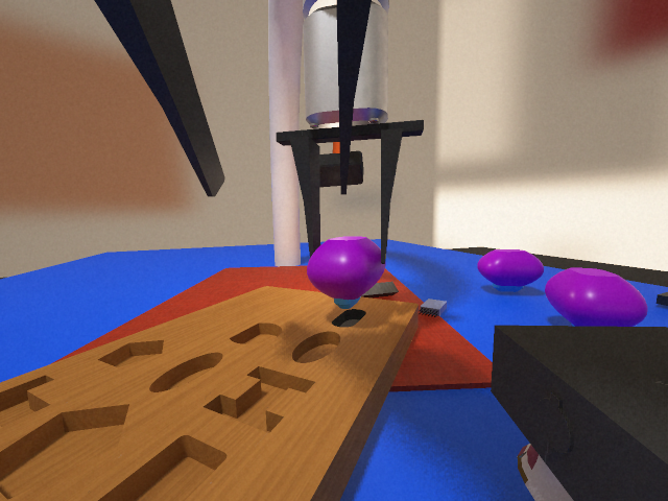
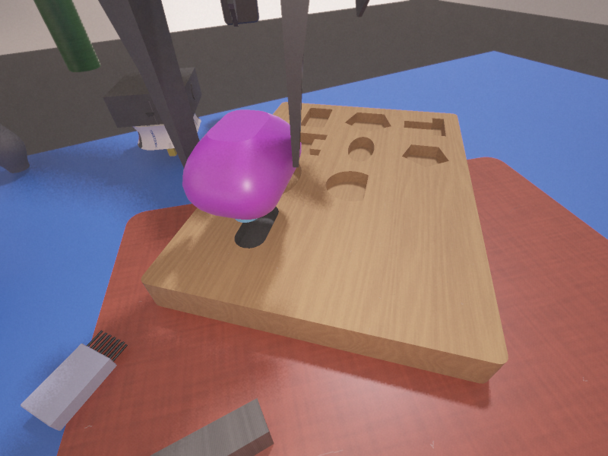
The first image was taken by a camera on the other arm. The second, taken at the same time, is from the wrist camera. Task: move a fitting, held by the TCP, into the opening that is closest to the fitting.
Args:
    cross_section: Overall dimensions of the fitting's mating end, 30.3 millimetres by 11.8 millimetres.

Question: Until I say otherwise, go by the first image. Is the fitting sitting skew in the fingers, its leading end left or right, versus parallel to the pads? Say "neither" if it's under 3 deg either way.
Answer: neither
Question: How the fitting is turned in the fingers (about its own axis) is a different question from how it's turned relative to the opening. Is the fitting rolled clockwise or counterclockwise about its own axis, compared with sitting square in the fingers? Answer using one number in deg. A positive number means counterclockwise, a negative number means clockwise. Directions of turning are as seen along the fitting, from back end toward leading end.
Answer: -14
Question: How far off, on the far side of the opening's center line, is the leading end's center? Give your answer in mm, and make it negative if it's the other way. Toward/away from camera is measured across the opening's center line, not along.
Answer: -0.9
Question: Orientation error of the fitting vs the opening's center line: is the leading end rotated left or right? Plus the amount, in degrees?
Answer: 0 deg
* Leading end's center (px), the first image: (348, 304)
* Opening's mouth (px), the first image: (349, 317)
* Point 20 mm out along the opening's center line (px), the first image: (349, 288)
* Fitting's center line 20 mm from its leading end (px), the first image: (348, 274)
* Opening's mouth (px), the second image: (257, 224)
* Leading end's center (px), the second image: (255, 209)
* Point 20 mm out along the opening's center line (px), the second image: (251, 192)
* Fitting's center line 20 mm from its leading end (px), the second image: (249, 175)
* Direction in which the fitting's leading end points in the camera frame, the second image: [0.03, 0.73, 0.69]
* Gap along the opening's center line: 9.1 mm
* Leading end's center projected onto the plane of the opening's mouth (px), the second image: (258, 222)
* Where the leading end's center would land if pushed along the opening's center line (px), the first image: (349, 317)
